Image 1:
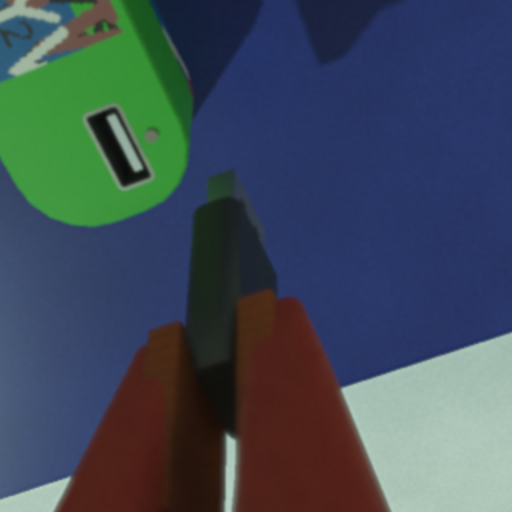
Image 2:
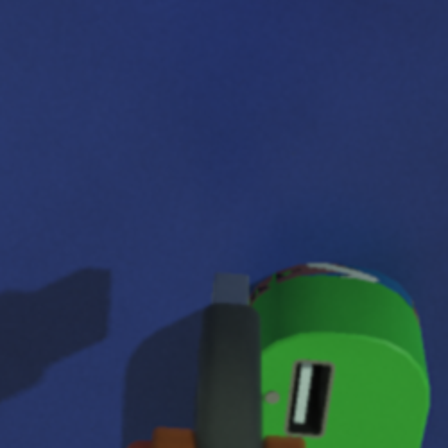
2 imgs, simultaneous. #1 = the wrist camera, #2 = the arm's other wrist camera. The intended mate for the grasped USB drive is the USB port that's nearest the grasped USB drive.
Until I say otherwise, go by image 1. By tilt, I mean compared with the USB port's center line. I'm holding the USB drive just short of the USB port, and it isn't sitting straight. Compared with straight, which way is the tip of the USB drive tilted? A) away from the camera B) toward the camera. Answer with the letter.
B
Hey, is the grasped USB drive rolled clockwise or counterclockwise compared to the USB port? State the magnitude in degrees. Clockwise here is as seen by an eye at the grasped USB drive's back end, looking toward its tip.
0°
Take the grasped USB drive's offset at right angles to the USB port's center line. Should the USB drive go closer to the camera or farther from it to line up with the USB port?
Closer
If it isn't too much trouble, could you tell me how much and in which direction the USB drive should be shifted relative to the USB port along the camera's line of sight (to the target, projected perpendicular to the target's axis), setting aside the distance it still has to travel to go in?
6.1 mm toward the camera
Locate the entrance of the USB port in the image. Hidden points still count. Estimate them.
(119, 147)
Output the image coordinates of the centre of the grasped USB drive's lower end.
(236, 204)
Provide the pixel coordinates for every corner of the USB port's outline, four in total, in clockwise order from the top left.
(85, 117), (115, 105), (152, 176), (122, 188)
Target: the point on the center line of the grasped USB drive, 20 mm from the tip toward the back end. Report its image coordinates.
(235, 277)
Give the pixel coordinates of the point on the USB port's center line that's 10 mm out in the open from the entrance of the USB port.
(112, 178)
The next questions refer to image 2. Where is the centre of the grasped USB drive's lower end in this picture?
(227, 312)
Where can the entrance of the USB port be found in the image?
(309, 399)
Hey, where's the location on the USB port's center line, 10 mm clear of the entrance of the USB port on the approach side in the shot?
(310, 441)
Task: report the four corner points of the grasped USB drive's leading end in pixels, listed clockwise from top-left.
(214, 271), (248, 274), (240, 351), (208, 348)
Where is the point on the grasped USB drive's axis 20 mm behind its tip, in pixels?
(226, 393)
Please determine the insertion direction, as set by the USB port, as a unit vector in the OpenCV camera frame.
[0.01, -0.63, 0.77]
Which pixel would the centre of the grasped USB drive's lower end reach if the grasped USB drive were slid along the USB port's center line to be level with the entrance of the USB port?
(228, 305)
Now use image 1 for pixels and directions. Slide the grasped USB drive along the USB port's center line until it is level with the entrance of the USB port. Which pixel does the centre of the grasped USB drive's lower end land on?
(236, 198)
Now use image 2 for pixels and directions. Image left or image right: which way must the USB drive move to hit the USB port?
Image right
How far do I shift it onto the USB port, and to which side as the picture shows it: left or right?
11.3 mm to the right
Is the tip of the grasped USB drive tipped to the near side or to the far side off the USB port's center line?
far side
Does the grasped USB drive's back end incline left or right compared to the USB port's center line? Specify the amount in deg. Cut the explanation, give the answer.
1° right
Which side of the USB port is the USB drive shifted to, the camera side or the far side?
The camera side, 15.8 mm.
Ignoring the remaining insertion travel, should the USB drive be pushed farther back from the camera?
Yes.
